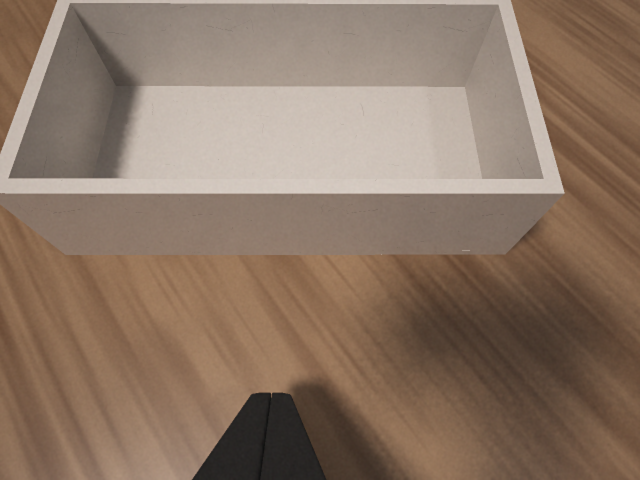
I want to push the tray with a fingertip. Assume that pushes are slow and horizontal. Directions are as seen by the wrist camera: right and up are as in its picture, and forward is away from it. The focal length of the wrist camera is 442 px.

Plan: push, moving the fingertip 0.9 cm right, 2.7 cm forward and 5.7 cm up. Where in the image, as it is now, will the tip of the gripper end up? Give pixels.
(314, 160)

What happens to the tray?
It slides, and turns counterclockwise by about 10° (seen from above).
